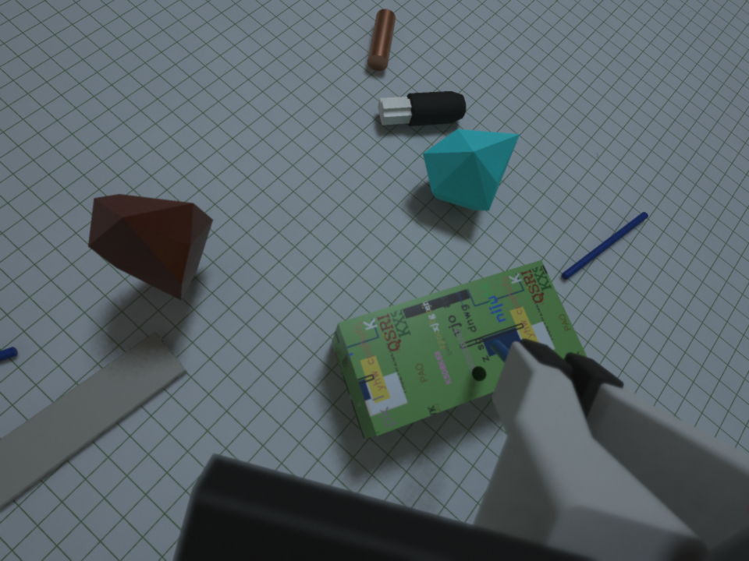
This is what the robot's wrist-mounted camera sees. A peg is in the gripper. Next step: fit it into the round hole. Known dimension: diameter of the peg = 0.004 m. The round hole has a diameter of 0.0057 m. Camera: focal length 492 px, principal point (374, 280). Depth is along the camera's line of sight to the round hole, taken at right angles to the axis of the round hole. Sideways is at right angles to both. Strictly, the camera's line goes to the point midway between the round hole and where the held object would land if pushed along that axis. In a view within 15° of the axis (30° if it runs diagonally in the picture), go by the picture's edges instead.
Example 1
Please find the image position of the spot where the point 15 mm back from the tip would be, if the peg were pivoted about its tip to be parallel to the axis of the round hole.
(513, 335)
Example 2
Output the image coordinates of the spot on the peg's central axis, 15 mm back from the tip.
(505, 355)
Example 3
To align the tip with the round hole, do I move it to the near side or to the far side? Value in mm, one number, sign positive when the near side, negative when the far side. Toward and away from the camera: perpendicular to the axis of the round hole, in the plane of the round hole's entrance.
4
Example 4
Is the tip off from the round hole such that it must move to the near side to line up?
yes
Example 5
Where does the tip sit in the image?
(495, 345)
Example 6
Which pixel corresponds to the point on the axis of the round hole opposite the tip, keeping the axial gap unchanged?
(495, 366)
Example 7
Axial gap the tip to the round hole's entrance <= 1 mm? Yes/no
no
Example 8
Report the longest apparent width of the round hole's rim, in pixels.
16 px
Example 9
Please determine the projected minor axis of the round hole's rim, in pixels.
14 px
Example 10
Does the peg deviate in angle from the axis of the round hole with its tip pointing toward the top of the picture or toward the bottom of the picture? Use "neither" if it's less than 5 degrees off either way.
up
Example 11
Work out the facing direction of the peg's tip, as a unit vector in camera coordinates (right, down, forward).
[0.03, -0.09, 1.00]
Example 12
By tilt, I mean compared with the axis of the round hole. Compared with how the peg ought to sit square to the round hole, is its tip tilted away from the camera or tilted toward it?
Away from the camera
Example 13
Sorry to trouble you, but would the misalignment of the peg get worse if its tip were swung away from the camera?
Yes
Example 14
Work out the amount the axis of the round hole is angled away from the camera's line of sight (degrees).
22.4 degrees
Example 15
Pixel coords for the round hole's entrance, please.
(479, 373)
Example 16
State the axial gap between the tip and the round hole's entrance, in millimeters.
16 mm
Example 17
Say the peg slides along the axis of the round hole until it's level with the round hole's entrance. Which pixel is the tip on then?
(479, 353)
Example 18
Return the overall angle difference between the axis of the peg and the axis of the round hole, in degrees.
26.4 degrees
